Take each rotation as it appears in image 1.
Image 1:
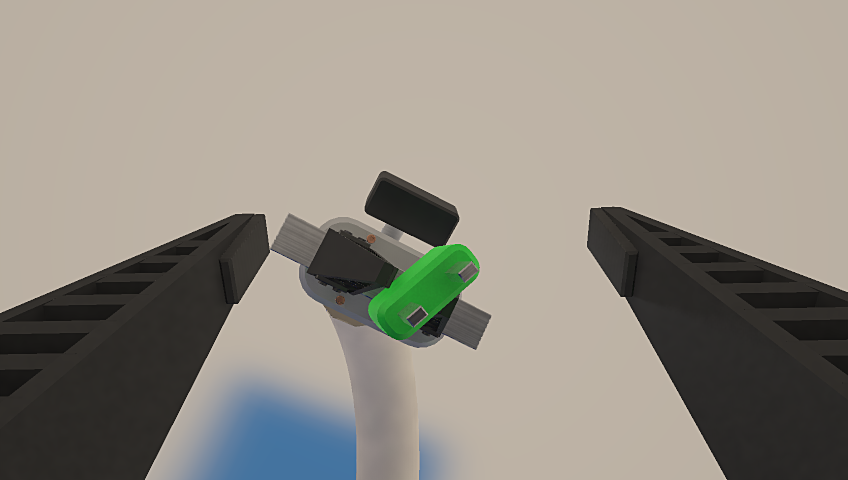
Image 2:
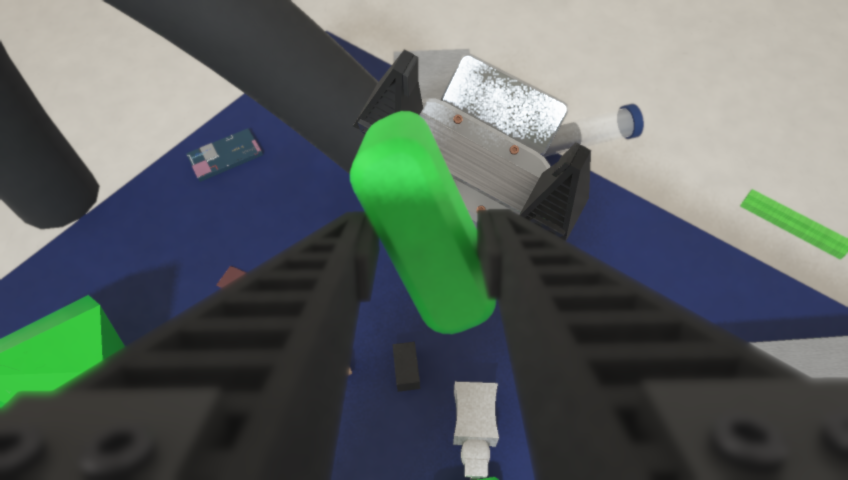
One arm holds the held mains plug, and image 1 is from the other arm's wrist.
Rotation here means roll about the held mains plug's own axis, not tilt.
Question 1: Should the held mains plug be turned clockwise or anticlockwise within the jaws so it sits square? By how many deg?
anticlockwise, 24 degrees
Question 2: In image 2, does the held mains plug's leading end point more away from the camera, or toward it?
away
